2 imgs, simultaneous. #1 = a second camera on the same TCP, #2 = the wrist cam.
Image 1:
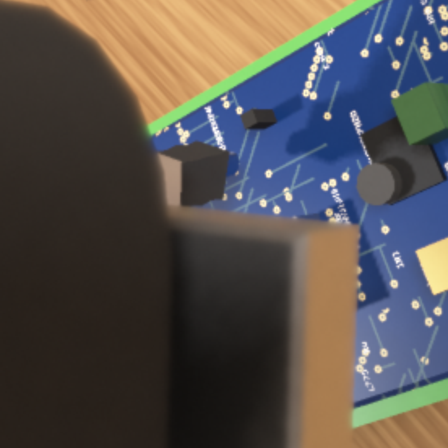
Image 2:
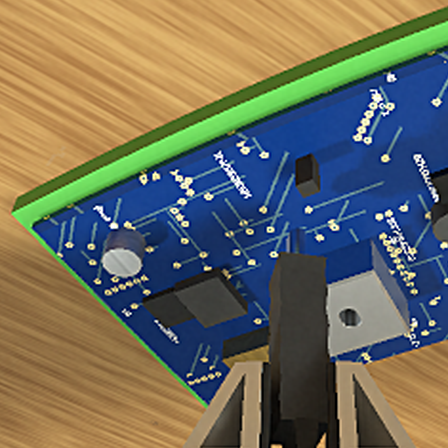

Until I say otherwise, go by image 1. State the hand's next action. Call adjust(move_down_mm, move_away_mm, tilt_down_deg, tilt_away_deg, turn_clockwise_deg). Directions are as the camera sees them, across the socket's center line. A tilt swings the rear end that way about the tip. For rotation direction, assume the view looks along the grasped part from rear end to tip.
adjust(18.0, -4.5, -7, -1, -39)
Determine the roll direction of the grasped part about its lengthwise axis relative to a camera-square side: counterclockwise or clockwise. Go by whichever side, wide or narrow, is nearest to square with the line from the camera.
clockwise
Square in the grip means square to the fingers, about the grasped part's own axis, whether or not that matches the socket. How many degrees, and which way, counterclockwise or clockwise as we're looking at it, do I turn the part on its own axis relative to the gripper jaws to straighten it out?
12.1 degrees counterclockwise
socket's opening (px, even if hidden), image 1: (275, 281)
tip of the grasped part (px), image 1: (232, 163)
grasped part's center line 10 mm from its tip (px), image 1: (192, 174)
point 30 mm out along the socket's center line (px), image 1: (142, 309)
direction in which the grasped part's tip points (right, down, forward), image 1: [0.62, -0.13, 0.77]
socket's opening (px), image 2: (350, 318)
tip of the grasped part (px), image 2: (296, 236)
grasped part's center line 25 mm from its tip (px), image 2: (298, 405)
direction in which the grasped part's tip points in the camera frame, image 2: [-0.01, -0.85, 0.52]
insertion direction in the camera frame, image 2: [0.00, -0.78, 0.62]
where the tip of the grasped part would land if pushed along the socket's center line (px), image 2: (296, 234)
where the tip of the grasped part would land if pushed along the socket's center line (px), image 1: (234, 163)
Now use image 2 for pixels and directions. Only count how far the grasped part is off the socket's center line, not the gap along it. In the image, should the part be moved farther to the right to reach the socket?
Yes
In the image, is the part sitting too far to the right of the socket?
No
